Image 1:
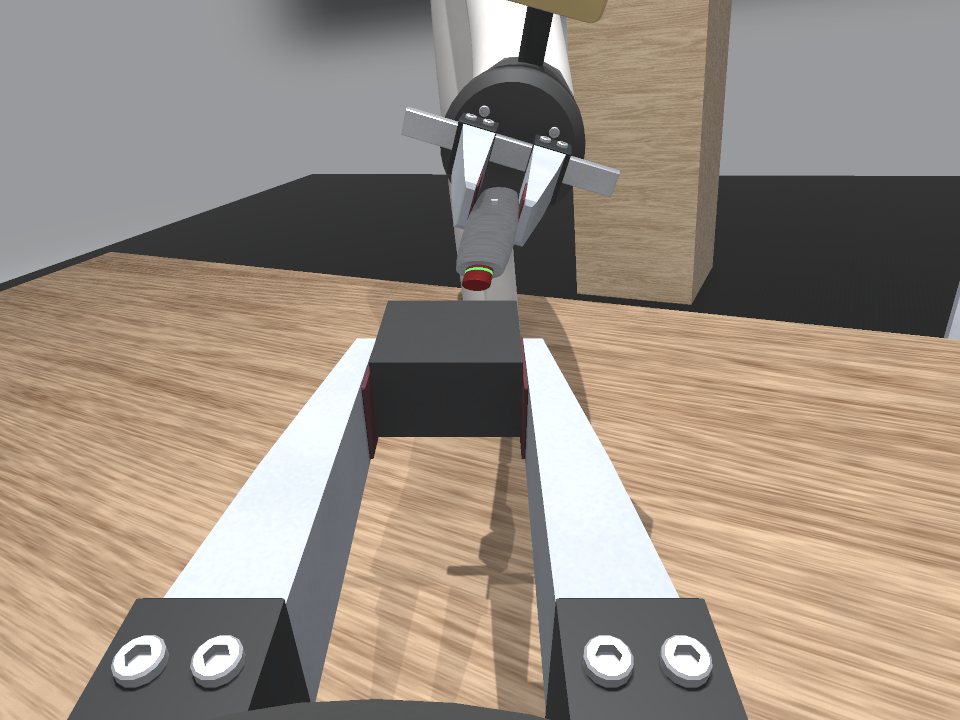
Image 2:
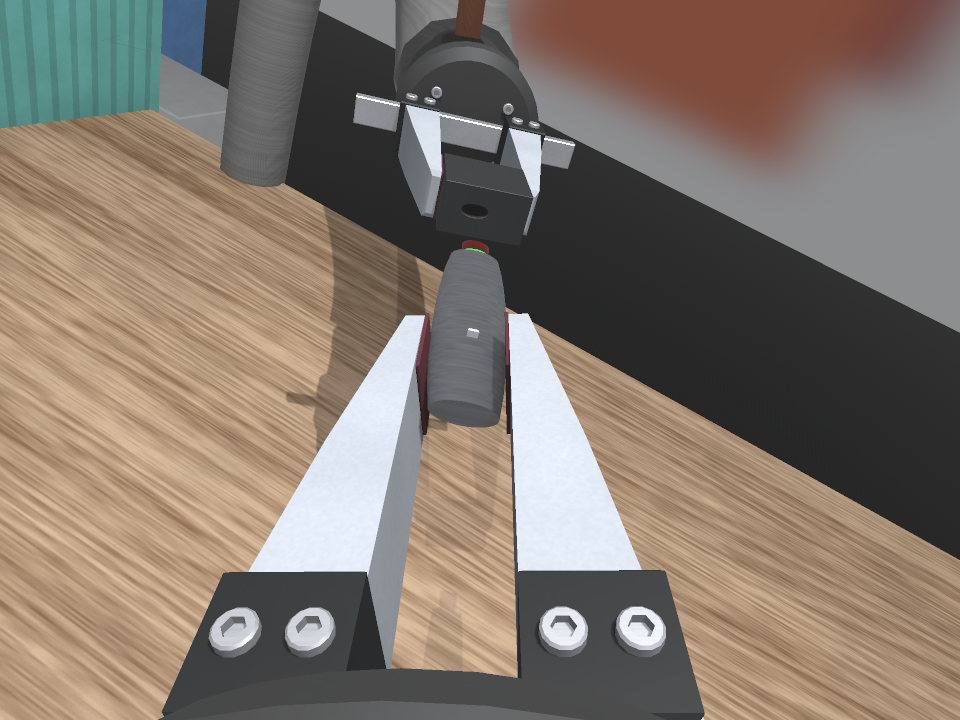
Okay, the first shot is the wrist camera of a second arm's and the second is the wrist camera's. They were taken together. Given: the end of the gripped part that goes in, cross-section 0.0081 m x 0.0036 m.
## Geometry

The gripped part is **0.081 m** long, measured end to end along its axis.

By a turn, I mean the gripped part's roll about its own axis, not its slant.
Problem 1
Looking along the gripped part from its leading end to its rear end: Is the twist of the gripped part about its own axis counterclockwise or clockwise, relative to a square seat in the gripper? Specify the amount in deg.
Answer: Counterclockwise, 15.3°
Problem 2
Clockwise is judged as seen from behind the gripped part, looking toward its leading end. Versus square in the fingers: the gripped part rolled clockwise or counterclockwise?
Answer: Clockwise
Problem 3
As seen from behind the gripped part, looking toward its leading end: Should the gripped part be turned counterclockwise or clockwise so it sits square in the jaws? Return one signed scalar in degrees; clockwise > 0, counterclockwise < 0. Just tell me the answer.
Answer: -15.3
